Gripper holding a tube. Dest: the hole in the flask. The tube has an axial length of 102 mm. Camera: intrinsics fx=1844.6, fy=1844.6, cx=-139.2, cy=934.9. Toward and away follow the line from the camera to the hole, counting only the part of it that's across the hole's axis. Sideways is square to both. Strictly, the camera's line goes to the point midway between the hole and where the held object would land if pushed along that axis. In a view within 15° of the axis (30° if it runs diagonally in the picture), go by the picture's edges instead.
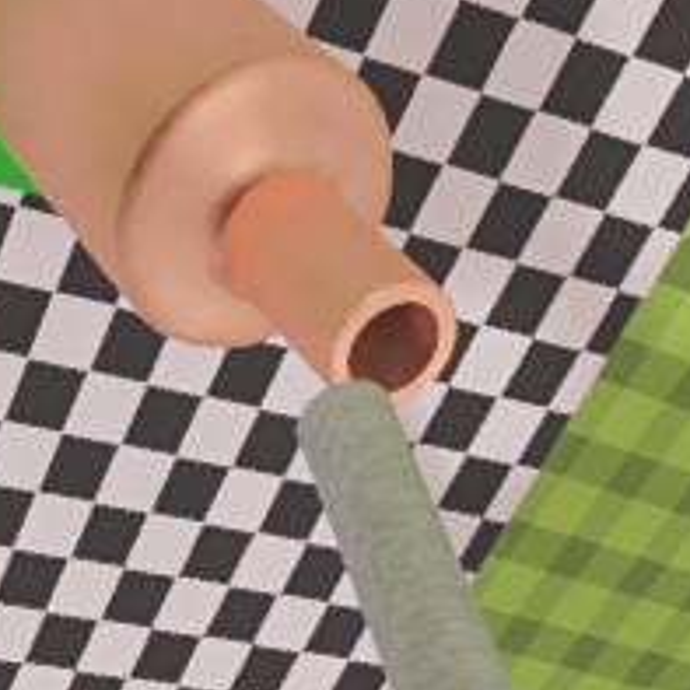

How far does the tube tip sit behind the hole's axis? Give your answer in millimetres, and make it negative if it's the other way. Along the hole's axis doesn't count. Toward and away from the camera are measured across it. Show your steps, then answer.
Leading end at [344, 419], hole at [393, 349]
Gap along the axis ≈ 13.4 mm
Pushed straight in, it lands at [291, 360]
Its miss has a component of 63.6 px toward the viewer
Scale that way ≈ 7.04 px/mm
Offset = 63.6 / 7.04 = 9.0 mm
Final answer: -9.0

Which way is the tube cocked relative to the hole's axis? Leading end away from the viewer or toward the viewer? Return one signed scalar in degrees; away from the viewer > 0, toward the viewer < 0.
-2

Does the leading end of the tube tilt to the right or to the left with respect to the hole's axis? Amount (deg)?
13 deg right

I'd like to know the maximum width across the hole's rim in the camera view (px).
108

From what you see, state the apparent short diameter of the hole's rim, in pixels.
76

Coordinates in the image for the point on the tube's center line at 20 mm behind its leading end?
[396, 551]

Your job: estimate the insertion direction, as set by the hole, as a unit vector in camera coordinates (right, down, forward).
[-0.25, -0.67, 0.69]

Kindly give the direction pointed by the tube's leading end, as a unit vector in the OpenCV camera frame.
[-0.11, -0.81, 0.57]

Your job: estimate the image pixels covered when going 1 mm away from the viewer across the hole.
6.9

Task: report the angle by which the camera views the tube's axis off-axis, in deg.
44
